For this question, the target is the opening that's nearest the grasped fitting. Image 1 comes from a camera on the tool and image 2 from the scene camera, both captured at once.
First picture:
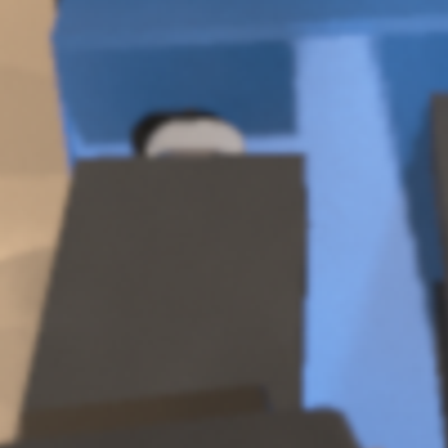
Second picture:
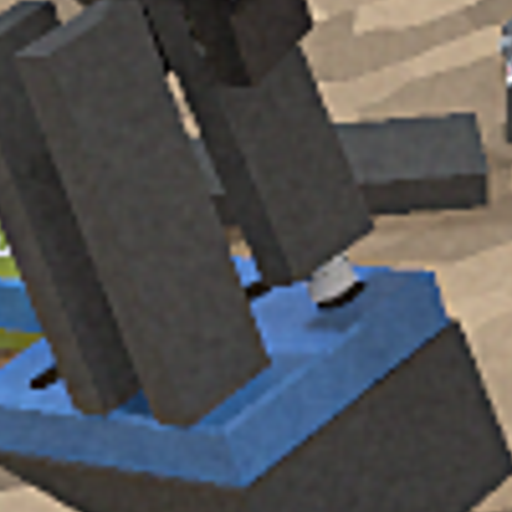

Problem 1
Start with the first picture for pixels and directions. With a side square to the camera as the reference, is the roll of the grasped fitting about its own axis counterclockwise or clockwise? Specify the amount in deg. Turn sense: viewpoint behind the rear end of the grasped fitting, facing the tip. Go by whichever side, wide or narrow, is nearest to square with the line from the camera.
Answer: Counterclockwise, 11°
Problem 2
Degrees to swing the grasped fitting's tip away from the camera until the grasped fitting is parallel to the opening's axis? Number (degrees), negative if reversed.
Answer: +7
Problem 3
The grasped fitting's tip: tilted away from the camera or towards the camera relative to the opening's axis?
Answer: Towards
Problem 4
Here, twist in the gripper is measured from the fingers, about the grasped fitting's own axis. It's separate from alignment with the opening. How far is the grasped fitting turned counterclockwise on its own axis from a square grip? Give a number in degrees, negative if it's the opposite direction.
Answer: 0
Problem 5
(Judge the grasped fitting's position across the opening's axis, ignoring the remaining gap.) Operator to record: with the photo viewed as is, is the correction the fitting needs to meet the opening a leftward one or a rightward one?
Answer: Leftward
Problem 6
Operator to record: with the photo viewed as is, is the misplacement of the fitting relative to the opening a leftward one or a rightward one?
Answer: Rightward
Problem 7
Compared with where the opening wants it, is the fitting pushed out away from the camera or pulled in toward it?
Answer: Pulled in
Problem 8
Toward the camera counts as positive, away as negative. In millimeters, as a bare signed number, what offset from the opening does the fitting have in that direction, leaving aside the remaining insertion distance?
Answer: 1.0
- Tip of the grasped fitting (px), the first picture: (197, 147)
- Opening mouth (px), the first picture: (180, 141)
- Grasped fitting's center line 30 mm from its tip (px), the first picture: (171, 359)
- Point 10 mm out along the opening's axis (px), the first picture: (173, 194)
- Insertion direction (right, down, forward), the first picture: [0.18, -0.51, 0.84]
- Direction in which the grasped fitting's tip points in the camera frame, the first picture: [0.19, -0.62, 0.77]
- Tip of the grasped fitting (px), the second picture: (333, 290)
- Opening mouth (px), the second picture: (341, 295)
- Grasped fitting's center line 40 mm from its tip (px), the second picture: (253, 97)
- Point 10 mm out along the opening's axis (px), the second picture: (325, 249)
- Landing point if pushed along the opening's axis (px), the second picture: (337, 301)
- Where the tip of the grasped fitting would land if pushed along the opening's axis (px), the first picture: (199, 135)
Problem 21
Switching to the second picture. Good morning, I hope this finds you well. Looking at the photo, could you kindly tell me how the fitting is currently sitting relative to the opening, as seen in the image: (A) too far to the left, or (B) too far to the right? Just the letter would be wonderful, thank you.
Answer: A
